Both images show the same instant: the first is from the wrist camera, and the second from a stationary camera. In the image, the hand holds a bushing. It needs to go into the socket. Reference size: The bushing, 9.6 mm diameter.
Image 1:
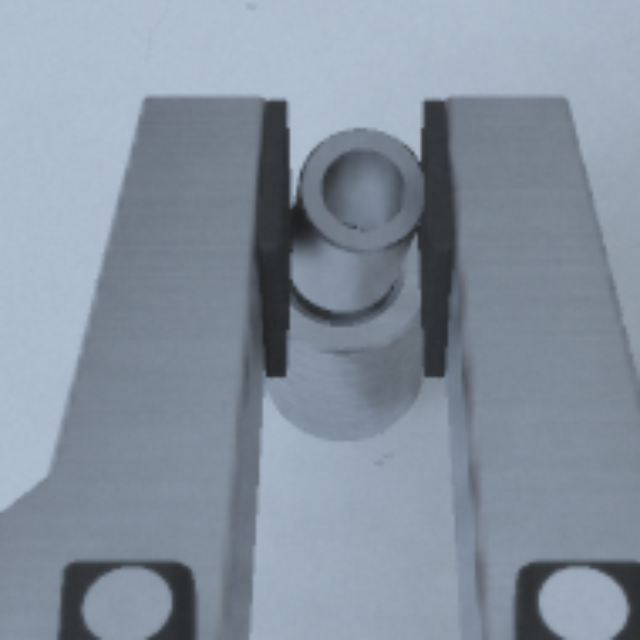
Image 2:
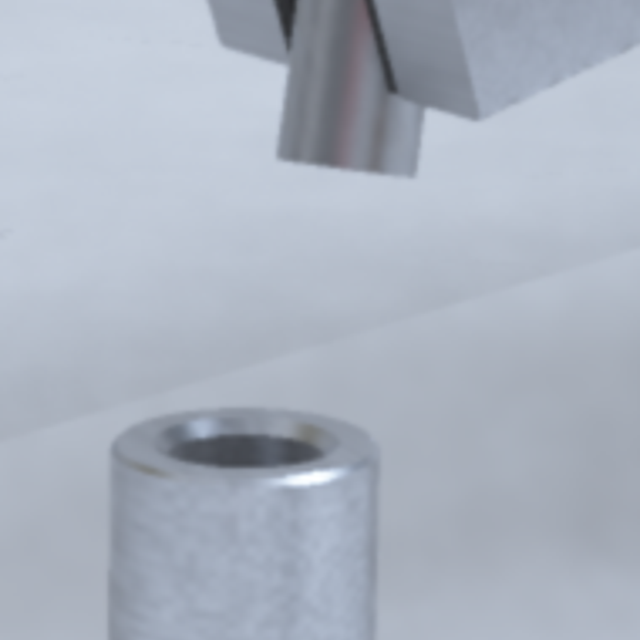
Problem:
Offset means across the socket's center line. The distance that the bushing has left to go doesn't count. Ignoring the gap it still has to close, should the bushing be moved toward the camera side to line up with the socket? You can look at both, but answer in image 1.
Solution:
No
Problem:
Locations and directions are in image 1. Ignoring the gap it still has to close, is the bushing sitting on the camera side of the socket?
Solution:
Yes
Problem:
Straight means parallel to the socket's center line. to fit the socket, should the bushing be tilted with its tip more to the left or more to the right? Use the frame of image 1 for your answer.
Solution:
right
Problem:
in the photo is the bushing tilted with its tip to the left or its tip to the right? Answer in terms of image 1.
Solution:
left
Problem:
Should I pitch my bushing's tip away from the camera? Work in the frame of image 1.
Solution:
No.
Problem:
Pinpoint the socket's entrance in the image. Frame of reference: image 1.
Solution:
x=341, y=268
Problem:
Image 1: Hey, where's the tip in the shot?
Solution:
x=343, y=256
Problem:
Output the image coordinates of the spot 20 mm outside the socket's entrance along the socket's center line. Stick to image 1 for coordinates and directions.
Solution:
x=339, y=163
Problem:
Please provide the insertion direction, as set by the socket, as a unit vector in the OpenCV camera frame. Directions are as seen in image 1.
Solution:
[0.00, 0.46, 0.89]
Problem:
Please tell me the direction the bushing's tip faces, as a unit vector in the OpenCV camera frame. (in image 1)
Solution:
[-0.09, 0.27, 0.96]
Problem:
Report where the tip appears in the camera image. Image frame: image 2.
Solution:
x=345, y=168
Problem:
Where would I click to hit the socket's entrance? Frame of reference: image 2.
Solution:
x=246, y=442
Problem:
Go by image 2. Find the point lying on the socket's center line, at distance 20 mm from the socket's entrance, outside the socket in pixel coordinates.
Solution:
x=251, y=148
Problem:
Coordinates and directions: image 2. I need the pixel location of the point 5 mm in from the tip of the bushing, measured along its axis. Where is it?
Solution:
x=355, y=95
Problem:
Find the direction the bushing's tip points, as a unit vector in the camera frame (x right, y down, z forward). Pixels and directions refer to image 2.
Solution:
[-0.13, 0.99, -0.06]
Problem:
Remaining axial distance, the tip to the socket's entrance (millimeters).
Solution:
18 mm
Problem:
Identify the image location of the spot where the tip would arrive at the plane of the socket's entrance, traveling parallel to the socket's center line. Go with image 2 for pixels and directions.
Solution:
x=340, y=425
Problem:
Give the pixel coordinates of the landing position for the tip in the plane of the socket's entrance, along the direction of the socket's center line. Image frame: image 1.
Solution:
x=344, y=341
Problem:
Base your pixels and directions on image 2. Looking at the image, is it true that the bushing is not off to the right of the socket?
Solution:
No
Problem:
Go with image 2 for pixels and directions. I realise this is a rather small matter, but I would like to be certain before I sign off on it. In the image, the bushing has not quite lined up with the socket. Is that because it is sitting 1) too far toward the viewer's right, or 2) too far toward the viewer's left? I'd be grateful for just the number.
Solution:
1
